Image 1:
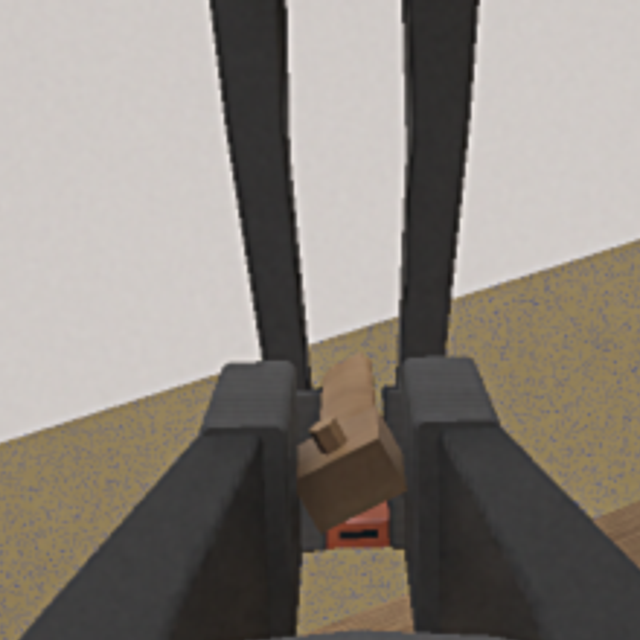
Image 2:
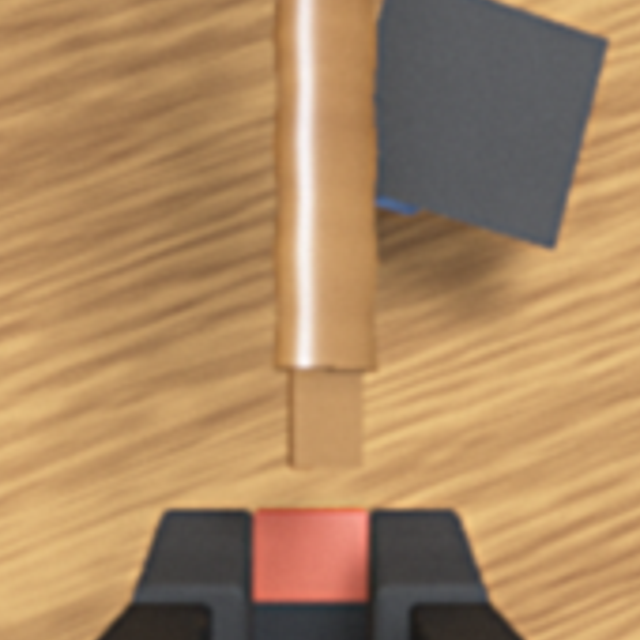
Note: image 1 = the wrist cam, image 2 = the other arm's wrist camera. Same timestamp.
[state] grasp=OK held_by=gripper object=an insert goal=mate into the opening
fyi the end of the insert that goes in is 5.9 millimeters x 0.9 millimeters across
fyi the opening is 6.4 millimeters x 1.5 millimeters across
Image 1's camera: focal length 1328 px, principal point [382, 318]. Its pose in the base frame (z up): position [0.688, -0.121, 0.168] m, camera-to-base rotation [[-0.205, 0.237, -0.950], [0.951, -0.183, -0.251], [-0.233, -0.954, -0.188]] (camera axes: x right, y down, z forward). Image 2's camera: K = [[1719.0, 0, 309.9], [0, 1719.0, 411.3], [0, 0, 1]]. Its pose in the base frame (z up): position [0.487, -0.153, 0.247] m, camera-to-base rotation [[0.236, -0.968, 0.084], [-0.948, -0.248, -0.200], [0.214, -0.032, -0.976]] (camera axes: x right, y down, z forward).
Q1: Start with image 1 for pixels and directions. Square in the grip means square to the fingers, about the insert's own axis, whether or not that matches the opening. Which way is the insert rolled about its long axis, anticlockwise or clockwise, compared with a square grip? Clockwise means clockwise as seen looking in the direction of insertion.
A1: Anticlockwise

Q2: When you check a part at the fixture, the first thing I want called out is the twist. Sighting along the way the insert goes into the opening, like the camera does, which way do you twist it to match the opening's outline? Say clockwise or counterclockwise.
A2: clockwise

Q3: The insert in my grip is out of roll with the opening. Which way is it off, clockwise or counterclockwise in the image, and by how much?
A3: Counterclockwise, by 26.7°.

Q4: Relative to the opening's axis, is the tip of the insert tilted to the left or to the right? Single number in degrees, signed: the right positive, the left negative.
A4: 0.0

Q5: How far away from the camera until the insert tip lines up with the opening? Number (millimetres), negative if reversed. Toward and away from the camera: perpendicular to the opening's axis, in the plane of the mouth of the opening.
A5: 30

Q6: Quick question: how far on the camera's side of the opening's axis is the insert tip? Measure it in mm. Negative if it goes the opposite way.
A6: 30

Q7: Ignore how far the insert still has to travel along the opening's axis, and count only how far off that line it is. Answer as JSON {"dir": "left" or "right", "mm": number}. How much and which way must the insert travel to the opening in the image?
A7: {"dir": "right", "mm": 1}

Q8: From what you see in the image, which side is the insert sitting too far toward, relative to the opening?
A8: The left
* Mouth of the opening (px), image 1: [358, 534]
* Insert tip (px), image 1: [346, 362]
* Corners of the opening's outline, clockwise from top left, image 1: [338, 530], [377, 529], [378, 538], [338, 539]
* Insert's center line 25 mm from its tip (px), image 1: [347, 407]
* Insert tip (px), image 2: [326, 468]
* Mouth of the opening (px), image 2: [310, 508]
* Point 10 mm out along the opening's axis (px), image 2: [310, 398]
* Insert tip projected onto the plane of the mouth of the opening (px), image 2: [326, 505]
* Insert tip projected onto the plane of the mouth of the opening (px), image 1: [346, 358]
